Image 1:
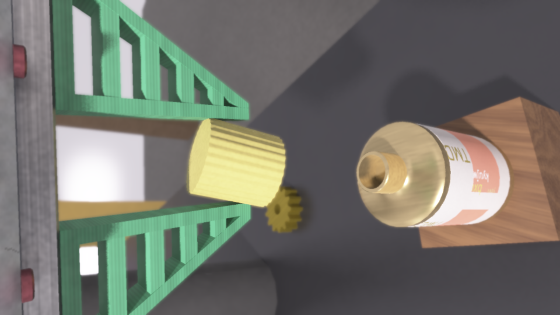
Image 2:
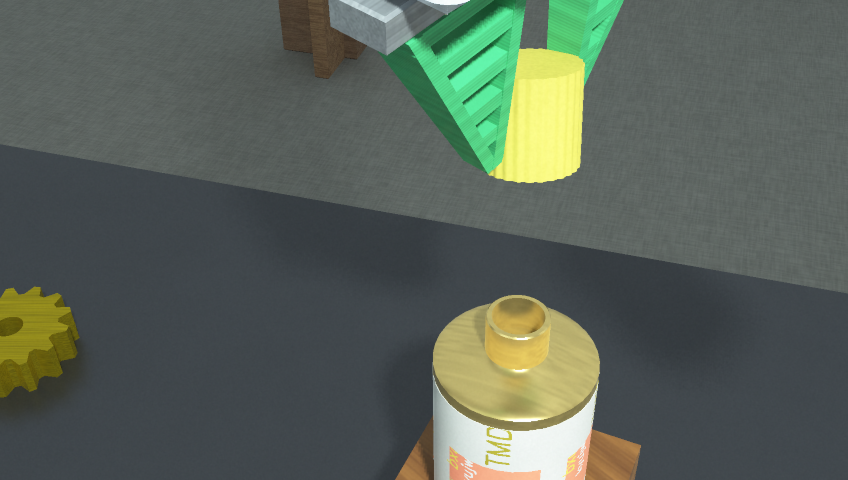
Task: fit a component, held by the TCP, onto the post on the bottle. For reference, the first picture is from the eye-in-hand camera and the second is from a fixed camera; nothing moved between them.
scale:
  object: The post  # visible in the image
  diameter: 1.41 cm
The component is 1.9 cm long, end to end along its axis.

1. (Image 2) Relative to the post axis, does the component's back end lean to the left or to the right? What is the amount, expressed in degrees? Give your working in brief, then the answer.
Leading end at (528, 162)
10 mm back along its center line: (529, 111)
If it were straight, that would be at (531, 116)
The difference has a component of 2.2 px to the left
At about 5.54 px/mm, that's 2.2 / 5.54 = 0.4 mm
Its back end leans asin(0.4 / 10) = 2° that way, so its leading end points to the right
Answer: left, 2°

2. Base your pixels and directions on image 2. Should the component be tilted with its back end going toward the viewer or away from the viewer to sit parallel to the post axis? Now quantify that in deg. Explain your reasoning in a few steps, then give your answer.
Leading end at (528, 162)
10 mm back along its center line: (529, 111)
If it were straight, that would be at (531, 116)
The difference has a component of 5.8 px away from the viewer
At about 2.89 px/mm, that's 5.8 / 2.89 = 2.0 mm
Its back end leans asin(2.0 / 10) = 12° that way, so its leading end points toward the viewer
Answer: toward, 12°

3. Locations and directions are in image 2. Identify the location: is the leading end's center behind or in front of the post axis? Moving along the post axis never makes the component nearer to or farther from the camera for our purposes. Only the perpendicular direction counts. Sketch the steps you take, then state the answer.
Image 2: leading end at (528, 162), post at (518, 315)
Image 1: leading end at (268, 171), post at (371, 171)
Let g be the gap along the axis, d the offset away from image 2's camera, and s the offset to the right in image 2
s ≈ 0.1 mm
In image 2 it looks 28.7 mm out along the axis: 0.73 g + 0.68 d = 28.7
In image 1 it looks 2.1 mm across the axis (down is positive): -0.83 d - 0.56 s = 2.1
Solving: g = 41.7 mm, d = -2.6 mm
Answer: in front

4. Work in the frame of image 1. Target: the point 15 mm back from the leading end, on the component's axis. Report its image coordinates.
(213, 158)

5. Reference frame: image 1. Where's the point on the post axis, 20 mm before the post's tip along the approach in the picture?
(326, 167)

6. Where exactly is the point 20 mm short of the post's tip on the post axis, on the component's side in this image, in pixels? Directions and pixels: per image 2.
(523, 243)

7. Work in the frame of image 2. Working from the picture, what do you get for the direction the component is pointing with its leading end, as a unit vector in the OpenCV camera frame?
[0.03, 0.89, 0.45]

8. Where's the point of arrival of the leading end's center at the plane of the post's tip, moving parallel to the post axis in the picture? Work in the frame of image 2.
(518, 324)

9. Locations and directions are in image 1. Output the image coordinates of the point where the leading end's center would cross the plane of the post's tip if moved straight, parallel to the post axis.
(374, 178)

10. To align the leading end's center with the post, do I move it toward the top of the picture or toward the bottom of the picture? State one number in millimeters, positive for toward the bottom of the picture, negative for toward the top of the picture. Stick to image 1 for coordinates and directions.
-2.2
